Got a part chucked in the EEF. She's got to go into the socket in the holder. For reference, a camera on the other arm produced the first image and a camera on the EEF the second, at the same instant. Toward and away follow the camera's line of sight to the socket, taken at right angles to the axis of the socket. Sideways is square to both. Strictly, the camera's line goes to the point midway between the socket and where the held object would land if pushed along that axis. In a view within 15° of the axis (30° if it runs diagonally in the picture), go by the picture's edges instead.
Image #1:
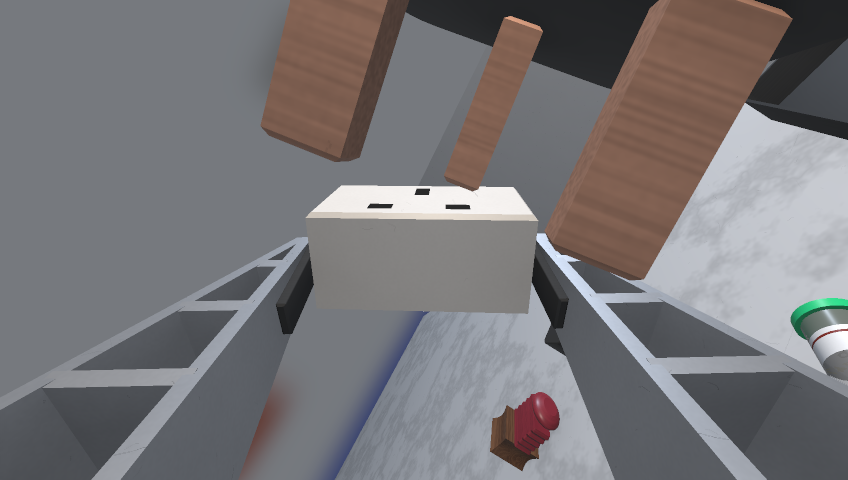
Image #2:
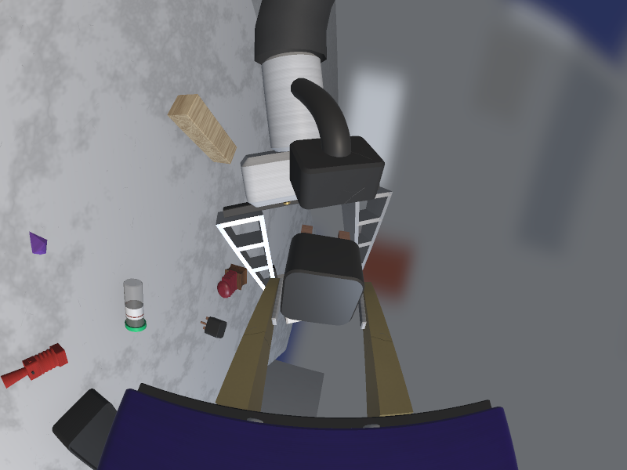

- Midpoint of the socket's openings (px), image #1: (421, 197)
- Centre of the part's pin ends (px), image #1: (456, 190)
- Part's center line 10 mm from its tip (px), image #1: (496, 88)
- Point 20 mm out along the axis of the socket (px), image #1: (420, 130)
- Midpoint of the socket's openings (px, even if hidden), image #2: (322, 304)
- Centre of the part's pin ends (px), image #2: (322, 243)
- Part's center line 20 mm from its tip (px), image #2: (321, 264)
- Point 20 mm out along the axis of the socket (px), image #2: (330, 320)
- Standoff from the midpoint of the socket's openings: 0.0210 m
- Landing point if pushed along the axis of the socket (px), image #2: (312, 228)
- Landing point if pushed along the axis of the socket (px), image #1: (451, 362)
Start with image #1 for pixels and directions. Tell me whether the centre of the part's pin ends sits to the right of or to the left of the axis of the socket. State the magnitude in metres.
Right, 0.0053 m
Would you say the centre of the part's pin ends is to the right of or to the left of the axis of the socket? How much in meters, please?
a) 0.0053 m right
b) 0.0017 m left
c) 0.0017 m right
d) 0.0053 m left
a
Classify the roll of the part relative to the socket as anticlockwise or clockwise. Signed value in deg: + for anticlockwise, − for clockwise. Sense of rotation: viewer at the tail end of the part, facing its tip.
-8.2
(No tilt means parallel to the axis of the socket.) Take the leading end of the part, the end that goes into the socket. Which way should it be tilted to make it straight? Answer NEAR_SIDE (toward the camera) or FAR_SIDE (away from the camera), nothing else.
FAR_SIDE
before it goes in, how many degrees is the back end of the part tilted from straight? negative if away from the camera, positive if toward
-5.0°
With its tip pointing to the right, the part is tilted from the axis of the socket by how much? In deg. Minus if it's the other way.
-20.5
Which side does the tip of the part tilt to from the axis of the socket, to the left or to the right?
Left
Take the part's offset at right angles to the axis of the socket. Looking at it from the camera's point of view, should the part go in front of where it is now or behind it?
behind
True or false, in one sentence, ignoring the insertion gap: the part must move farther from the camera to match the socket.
True, it must move farther from the camera.
